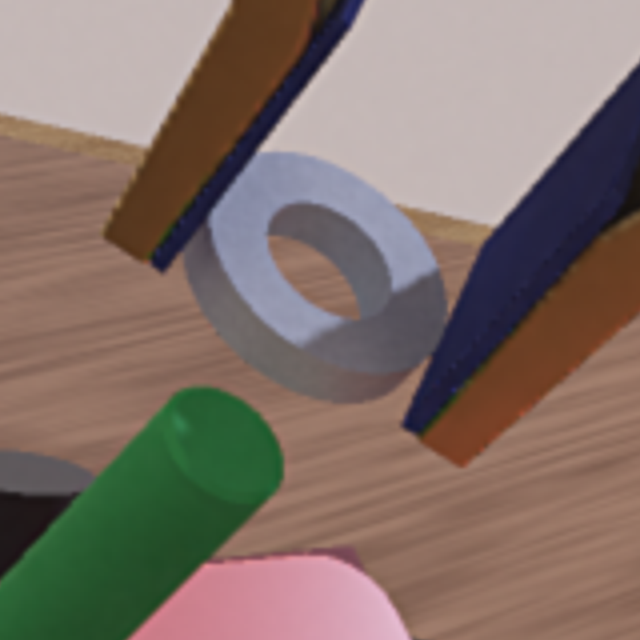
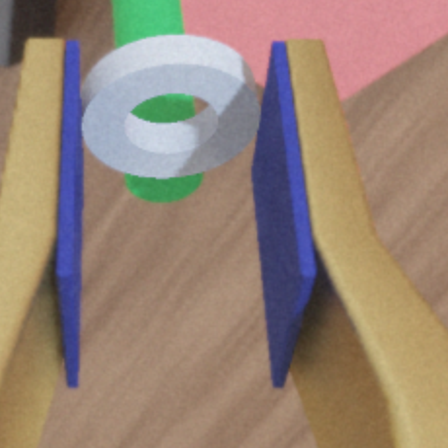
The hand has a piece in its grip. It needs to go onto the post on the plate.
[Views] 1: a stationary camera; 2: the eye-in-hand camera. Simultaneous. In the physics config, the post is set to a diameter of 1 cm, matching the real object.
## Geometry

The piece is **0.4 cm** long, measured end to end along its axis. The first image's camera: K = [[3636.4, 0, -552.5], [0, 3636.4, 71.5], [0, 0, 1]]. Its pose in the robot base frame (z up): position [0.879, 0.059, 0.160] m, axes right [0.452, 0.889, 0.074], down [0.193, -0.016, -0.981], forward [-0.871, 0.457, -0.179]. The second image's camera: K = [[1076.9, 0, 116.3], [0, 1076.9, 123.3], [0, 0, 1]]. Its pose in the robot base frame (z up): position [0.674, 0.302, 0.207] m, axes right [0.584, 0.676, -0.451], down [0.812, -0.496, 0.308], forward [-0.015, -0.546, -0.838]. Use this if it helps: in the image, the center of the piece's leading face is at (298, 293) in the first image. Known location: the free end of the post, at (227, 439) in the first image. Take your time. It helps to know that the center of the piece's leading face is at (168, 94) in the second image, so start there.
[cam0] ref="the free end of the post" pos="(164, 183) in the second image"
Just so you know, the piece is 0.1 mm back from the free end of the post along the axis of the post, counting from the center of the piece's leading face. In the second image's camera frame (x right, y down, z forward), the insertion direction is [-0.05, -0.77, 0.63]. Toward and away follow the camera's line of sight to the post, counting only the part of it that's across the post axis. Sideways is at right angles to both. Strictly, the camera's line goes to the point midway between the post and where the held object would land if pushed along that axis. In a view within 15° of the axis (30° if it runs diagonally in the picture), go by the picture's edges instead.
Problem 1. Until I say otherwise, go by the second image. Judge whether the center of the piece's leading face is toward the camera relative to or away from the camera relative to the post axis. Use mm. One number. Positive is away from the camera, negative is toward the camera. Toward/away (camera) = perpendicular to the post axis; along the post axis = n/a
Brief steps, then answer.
The second image: leading end at (168, 94), post at (164, 183)
The first image: leading end at (298, 293), post at (227, 439)
Let g be the gap along the axis, d the offset away from the second image's camera, and s the offset to the right in the second image
s ≈ 1.5 mm
In the second image it looks -10.0 mm out along the axis: 0.81 g + 0.59 d = -10.0
In the first image it looks 11.6 mm out along the axis: 0.73 g - 0.65 d + 0.2 s = 11.6
Solving: g = 0.2 mm, d = -17.2 mm
So: -17.2
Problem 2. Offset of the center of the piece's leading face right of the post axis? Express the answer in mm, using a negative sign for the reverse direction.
1.5
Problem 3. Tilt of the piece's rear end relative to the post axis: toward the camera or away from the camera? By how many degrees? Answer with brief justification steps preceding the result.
If it were straight, the piece would be seen about 49° from end-on
It's seen about 49° from end-on
Its rear end leans 49 - 49 = 0°
So: 0°
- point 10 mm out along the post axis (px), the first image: (300, 363)
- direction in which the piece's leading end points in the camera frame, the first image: [-0.36, 0.60, 0.71]
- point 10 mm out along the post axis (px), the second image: (171, 249)
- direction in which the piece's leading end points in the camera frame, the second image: [-0.05, -0.77, 0.63]
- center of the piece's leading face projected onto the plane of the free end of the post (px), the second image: (167, 93)
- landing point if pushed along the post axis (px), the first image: (297, 294)
